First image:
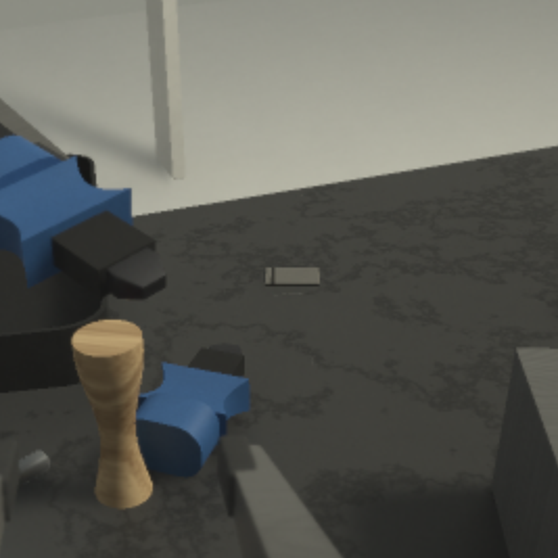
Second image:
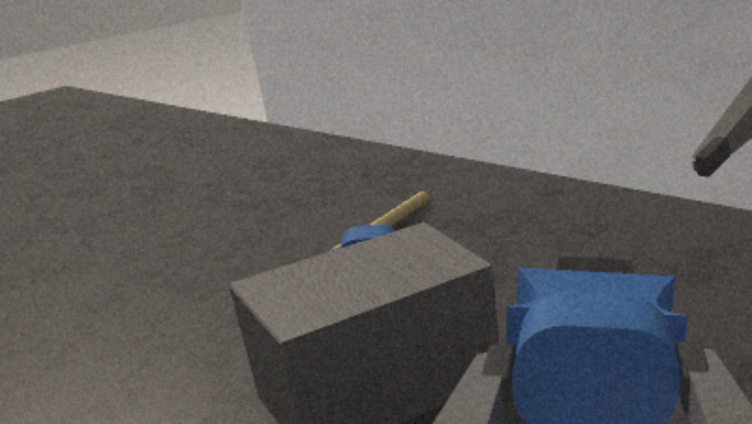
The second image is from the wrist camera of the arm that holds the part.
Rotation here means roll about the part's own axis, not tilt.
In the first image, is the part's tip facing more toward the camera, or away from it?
Toward

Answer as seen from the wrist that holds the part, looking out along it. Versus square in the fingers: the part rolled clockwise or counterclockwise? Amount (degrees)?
4.4° clockwise

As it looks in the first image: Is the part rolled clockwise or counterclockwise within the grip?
Counterclockwise

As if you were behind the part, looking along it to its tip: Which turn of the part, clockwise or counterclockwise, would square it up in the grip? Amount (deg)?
4.4° counterclockwise

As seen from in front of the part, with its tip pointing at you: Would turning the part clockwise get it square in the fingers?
Yes
